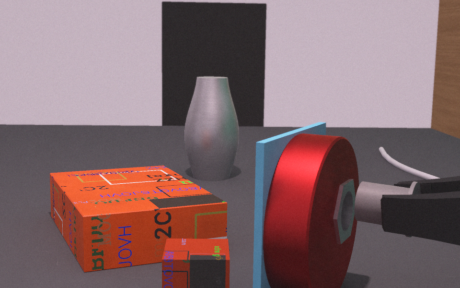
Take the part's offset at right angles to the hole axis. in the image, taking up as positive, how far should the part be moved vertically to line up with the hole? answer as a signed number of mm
-6.4 mm
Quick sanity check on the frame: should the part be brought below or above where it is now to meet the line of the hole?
Below
